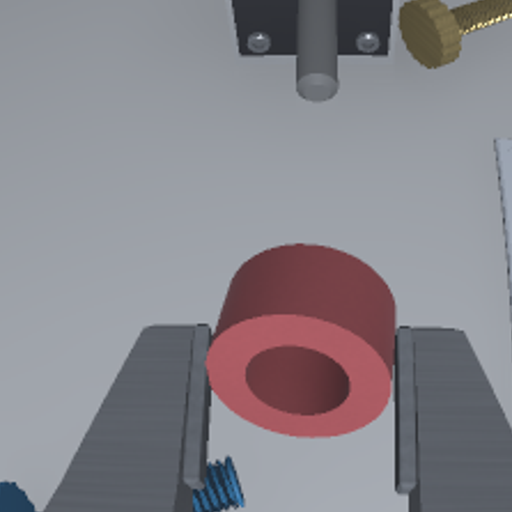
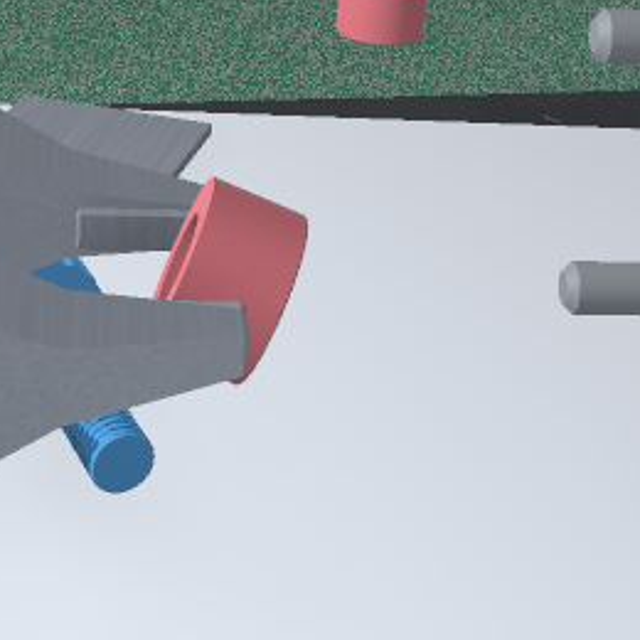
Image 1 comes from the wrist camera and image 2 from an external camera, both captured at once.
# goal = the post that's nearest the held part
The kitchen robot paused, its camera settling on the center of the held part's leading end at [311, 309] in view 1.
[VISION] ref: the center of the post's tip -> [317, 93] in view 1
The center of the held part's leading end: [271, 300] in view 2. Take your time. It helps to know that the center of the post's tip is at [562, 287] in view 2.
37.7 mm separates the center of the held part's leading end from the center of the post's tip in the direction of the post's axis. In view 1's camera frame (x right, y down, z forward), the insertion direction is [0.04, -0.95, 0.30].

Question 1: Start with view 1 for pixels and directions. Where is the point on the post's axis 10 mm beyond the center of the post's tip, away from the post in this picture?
[316, 139]
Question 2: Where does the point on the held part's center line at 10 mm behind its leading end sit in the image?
[301, 363]
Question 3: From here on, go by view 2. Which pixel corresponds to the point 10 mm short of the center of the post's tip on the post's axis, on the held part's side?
[486, 286]
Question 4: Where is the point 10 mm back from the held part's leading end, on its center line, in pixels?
[200, 270]
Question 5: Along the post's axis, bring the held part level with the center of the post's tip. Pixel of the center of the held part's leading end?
[559, 305]
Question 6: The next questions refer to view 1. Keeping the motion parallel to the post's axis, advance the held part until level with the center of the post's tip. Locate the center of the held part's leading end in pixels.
[314, 104]
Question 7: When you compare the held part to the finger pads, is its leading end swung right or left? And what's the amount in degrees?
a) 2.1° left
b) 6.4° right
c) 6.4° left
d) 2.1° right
b
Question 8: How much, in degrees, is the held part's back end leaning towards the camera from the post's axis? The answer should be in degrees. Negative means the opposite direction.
20.8
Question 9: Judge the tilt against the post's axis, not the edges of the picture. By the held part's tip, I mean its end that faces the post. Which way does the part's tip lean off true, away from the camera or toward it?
Away
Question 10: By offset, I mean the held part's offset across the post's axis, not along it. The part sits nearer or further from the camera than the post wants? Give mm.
Further, 2.8 mm.
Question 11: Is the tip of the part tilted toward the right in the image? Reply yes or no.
yes
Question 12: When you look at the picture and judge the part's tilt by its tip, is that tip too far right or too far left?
The tip is too far right.
